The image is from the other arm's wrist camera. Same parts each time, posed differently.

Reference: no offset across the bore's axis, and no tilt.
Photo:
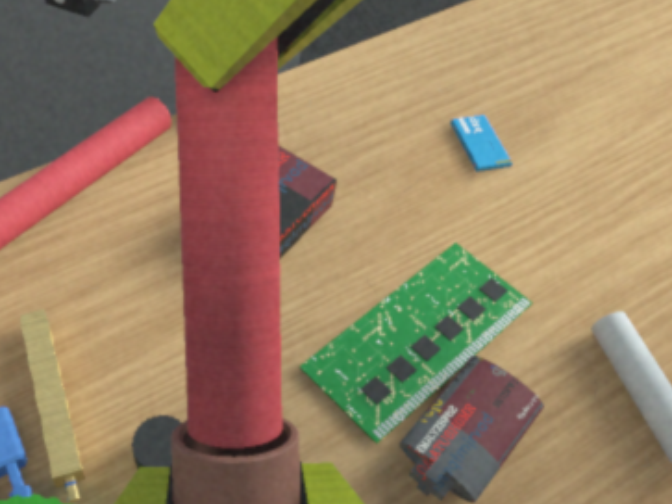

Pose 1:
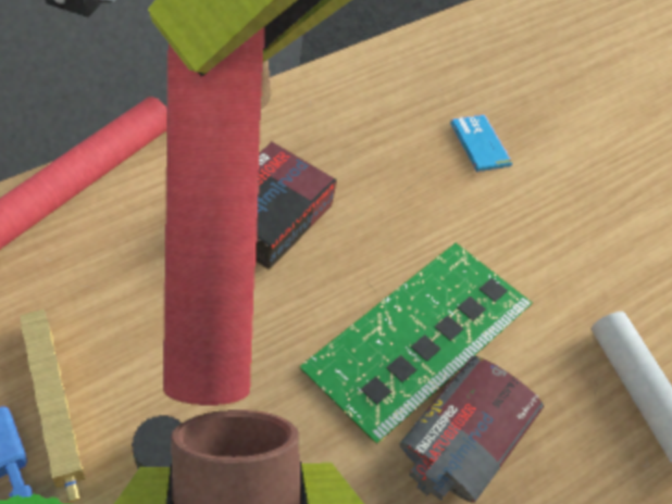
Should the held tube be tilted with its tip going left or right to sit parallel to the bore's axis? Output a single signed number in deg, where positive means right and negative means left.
3
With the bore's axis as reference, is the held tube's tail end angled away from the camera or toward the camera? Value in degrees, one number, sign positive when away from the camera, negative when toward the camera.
-1
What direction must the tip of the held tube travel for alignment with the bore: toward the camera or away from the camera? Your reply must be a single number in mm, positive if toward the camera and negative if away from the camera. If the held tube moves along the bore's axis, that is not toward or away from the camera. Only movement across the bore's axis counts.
12.0
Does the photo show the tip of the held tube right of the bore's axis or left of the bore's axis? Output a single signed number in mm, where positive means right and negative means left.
-5.3
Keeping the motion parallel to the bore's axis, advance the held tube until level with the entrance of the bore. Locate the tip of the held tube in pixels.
[207, 409]

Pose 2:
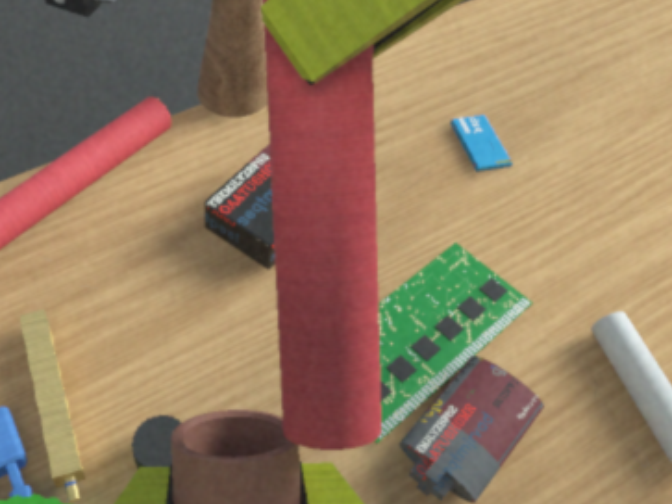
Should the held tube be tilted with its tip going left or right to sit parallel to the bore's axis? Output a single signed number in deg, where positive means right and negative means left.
-2
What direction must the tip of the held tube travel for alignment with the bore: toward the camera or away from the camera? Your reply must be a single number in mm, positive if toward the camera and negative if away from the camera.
-3.8
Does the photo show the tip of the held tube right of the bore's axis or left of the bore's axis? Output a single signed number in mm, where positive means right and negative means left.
17.7
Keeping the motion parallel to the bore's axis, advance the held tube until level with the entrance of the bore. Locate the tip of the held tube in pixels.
[331, 441]

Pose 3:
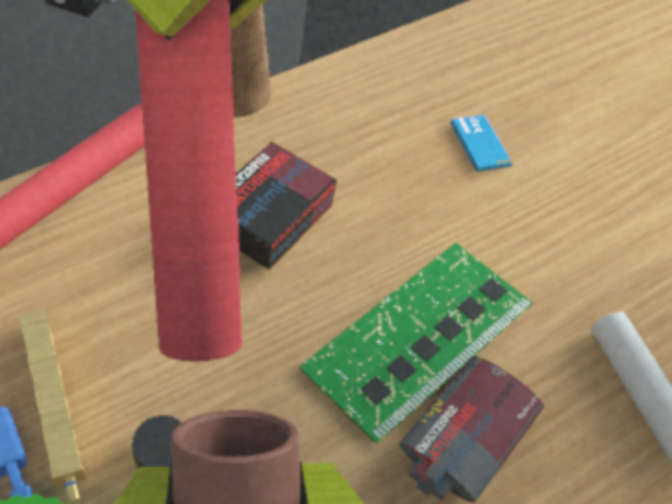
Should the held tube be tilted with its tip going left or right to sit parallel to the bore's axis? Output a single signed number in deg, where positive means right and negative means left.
-1
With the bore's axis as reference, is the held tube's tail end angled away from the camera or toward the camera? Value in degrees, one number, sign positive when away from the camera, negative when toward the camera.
-5
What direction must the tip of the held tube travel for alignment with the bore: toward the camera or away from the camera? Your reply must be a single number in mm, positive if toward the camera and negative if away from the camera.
20.7
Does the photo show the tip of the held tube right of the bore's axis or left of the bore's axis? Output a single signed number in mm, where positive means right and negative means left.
-6.3
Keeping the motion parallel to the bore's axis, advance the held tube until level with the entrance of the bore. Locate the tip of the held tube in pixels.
[202, 394]

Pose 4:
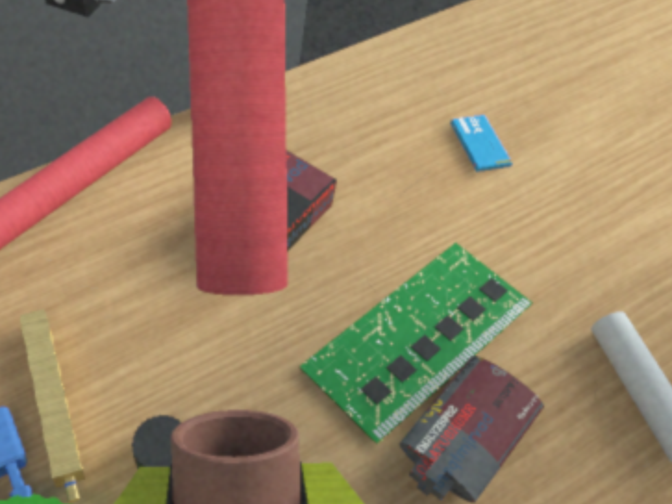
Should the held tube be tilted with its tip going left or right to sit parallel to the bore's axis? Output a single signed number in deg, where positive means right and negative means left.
0
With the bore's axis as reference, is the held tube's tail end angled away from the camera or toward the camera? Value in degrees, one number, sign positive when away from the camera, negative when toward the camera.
0
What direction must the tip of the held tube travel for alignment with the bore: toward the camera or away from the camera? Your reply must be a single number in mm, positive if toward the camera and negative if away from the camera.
9.5
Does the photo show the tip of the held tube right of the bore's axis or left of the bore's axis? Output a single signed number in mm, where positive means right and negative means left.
2.0
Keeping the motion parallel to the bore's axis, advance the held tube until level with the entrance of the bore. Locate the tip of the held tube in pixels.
[244, 413]

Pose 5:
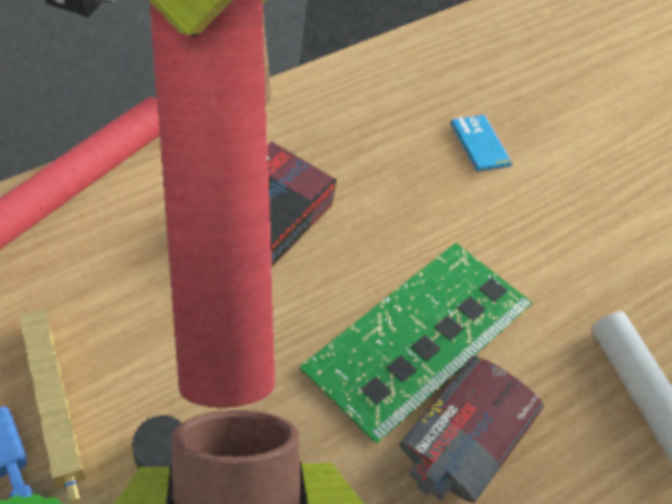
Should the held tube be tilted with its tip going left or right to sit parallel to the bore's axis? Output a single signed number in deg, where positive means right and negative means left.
-1
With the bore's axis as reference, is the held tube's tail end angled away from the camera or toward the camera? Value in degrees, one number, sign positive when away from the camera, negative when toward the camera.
-7
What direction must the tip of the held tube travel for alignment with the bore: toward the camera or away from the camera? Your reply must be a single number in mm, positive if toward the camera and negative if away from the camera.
-2.4
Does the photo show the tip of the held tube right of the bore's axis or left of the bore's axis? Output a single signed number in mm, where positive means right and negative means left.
-1.3
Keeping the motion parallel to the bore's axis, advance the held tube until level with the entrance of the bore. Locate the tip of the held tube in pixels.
[228, 438]

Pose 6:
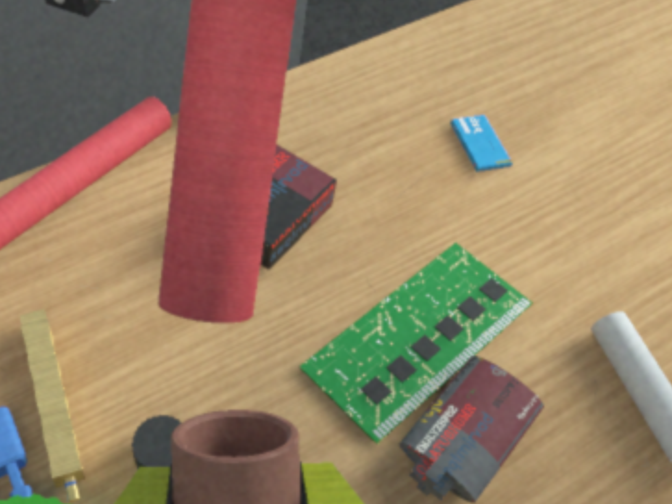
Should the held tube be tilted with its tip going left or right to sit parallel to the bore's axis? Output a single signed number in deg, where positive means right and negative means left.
9
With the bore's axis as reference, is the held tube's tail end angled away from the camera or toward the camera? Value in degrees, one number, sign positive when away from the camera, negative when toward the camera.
-2
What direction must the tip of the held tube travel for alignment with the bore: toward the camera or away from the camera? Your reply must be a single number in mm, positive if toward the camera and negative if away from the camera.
1.5
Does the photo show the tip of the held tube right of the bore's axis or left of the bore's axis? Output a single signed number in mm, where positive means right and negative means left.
-4.8
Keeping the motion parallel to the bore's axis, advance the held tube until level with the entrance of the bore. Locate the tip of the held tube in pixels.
[209, 430]
